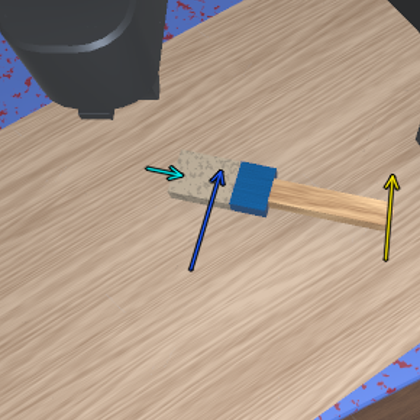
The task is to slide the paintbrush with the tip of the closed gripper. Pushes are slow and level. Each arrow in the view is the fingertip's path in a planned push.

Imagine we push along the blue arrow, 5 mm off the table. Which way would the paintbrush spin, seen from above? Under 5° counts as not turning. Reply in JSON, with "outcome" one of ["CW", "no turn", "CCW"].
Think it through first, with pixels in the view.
The push goes from (190, 269) to (220, 171).
In the view, it goes mostly up.
The center of mass is at (269, 192).
The push's line passes left of the center of mass.
Pushing up, left of the center of mass, turns it clockwise.
Answer: {"outcome": "CW"}
